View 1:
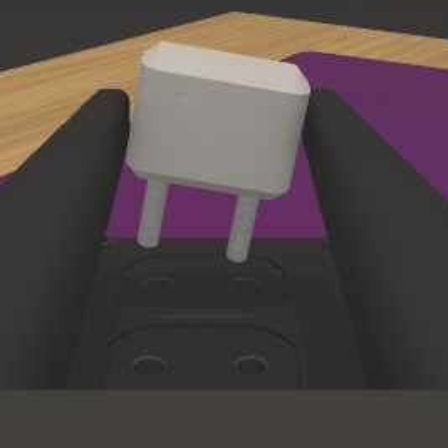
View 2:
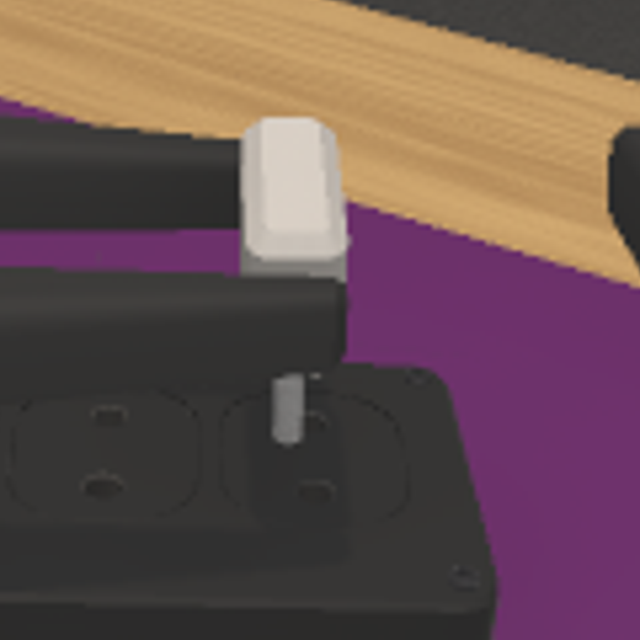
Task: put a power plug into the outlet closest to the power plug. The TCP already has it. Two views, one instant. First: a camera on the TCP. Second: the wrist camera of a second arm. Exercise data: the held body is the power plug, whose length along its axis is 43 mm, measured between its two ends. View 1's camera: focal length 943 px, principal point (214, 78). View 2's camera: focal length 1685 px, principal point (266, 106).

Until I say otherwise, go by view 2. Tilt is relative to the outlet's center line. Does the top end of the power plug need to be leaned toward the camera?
No
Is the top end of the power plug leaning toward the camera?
Yes
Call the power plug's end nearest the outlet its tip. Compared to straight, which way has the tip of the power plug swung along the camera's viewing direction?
Away from the camera
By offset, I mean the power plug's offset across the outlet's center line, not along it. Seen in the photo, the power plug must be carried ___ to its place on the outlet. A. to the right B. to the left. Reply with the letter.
A
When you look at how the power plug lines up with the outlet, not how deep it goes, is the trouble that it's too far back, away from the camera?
Yes
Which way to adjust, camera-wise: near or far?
Near.
